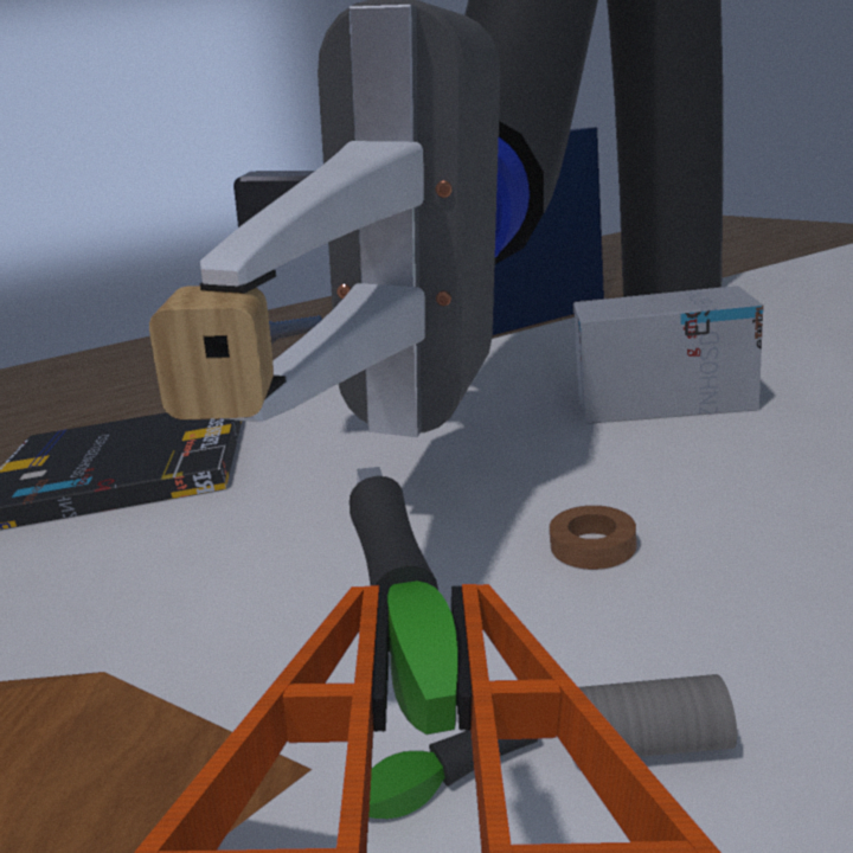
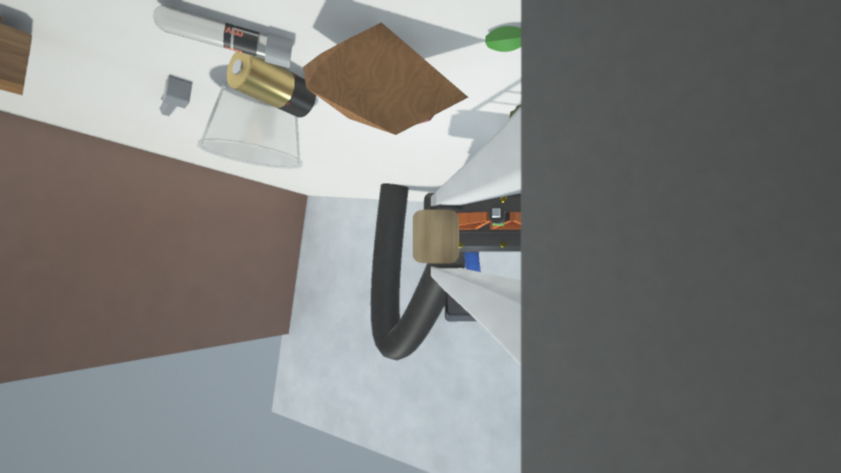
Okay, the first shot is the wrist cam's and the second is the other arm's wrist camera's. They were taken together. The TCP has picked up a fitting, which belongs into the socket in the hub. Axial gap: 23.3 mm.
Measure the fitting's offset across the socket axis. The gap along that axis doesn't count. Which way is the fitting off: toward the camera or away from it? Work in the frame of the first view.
Away from the camera, 6.1 mm.

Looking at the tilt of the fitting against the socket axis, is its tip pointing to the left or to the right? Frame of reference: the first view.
left

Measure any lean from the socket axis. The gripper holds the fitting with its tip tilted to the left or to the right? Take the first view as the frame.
The tip is tilted to the left.

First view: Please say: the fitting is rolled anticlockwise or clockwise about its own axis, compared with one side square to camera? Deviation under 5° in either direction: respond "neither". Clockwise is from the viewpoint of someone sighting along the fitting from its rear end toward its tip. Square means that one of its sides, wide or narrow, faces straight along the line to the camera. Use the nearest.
clockwise

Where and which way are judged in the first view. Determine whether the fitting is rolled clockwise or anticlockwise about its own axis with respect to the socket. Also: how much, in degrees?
0°
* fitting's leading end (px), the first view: (368, 477)
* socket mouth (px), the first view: (216, 346)
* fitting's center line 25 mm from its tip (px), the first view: (395, 565)
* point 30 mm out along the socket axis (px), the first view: (176, 413)
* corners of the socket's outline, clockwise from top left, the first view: (202, 335), (227, 335), (230, 357), (206, 358)
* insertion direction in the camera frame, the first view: [-0.06, -0.42, 0.90]
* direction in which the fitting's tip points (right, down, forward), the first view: [-0.21, -0.42, 0.88]
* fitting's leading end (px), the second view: (496, 212)
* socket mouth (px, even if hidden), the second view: (441, 244)
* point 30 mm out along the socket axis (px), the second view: (441, 243)
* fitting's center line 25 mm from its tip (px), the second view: (497, 215)
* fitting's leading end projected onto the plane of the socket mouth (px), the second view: (502, 209)
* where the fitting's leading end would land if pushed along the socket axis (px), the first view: (369, 418)

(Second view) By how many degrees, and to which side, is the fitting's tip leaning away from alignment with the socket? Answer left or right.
9 degrees, left

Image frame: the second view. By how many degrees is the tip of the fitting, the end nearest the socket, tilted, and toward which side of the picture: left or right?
9° to the left
